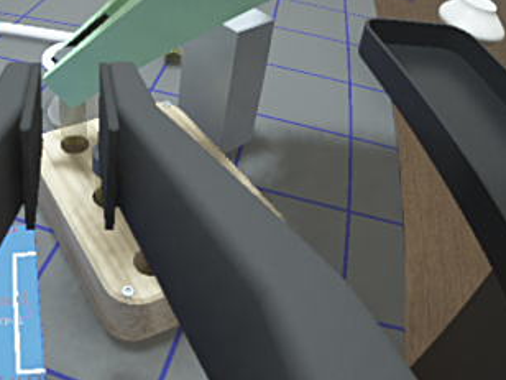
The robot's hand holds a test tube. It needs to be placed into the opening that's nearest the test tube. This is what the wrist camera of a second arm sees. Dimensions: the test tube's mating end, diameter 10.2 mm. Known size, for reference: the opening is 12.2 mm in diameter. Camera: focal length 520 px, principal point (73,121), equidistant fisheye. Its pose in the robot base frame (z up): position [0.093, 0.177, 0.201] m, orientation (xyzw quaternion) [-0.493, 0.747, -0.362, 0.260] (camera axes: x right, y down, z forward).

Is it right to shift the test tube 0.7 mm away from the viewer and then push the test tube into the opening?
Yes. It's already straight, so go ahead.
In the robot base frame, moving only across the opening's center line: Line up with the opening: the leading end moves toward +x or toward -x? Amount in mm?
+x, 0.6 mm
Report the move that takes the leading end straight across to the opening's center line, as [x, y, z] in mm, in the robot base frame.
[0.6, -0.4, 0.0]
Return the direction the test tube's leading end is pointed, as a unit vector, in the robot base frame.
[0.00, 0.00, -1.00]
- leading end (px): (73,138)
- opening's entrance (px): (74,144)
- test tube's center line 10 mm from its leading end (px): (73,118)
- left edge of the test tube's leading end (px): (62,138)
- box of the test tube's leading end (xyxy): [62, 131, 85, 145]
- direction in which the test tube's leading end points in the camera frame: [0.03, 0.80, 0.60]
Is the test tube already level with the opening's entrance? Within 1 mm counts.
no
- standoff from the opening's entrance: 3.9 mm
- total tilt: 0°
